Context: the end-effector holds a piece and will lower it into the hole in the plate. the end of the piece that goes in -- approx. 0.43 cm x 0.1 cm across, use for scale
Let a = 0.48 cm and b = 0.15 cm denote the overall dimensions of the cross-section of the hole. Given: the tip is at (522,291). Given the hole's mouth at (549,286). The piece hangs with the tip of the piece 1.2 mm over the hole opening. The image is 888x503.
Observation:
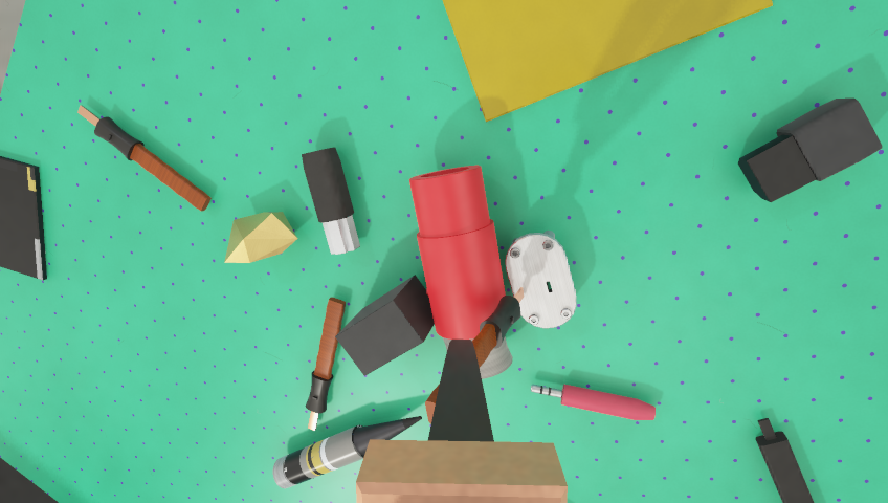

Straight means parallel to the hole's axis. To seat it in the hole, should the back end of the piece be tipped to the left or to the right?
right
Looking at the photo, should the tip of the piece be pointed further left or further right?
It should be pointed further left.
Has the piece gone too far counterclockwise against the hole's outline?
No
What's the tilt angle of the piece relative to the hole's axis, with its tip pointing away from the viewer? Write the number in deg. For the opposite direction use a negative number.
-8
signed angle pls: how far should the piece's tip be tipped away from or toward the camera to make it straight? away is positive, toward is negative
+8°
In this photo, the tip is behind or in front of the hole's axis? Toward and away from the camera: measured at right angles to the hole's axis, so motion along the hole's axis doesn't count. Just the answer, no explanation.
Behind
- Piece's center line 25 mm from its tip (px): (499,322)
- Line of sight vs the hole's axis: 20°
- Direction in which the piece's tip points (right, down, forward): [0.45, -0.37, 0.81]
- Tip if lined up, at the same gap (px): (549,288)
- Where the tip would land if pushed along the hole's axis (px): (522,290)
